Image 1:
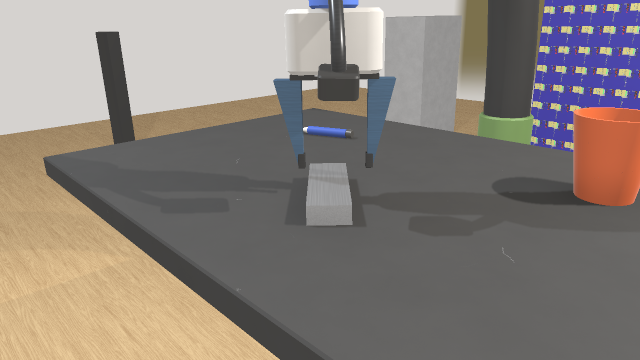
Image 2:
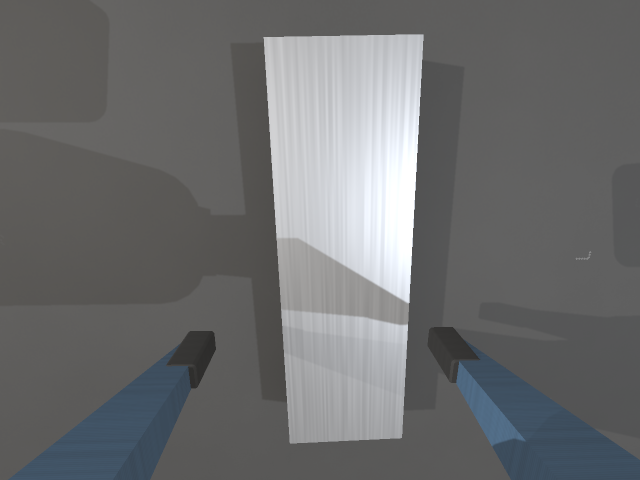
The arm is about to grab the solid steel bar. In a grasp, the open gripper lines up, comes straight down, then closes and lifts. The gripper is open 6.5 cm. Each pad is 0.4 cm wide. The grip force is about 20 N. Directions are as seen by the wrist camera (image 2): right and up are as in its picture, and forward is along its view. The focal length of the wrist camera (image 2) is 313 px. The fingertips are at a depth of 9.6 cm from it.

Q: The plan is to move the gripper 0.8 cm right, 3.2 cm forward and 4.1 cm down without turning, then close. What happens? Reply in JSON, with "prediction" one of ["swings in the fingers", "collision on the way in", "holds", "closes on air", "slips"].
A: {"prediction": "swings in the fingers"}
